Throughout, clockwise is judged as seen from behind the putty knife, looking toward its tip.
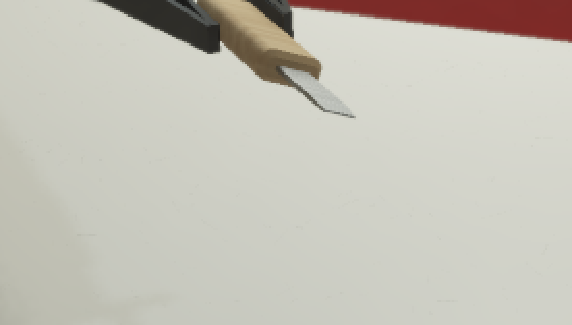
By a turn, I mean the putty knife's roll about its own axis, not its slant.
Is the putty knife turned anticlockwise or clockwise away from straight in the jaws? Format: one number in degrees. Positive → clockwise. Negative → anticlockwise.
-23
